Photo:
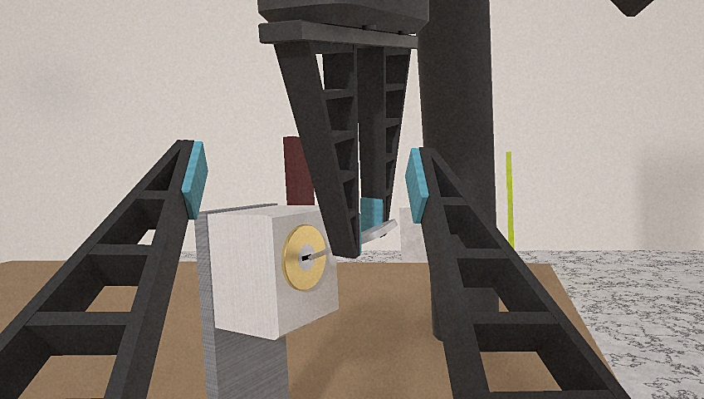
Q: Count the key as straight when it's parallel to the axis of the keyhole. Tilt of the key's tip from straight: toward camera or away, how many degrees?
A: Away, 5°

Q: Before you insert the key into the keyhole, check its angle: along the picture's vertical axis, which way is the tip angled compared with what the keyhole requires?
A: Down

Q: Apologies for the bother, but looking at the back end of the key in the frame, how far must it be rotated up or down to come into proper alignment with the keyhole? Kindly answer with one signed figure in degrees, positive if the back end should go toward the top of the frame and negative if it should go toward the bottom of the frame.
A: -19°

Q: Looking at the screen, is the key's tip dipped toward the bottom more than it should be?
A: Yes

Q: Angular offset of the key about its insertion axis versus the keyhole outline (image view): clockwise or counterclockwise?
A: counterclockwise

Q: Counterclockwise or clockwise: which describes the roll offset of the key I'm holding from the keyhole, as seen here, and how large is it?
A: Counterclockwise, 11°.

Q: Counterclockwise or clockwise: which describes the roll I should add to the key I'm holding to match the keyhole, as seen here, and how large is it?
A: Clockwise, 11°.
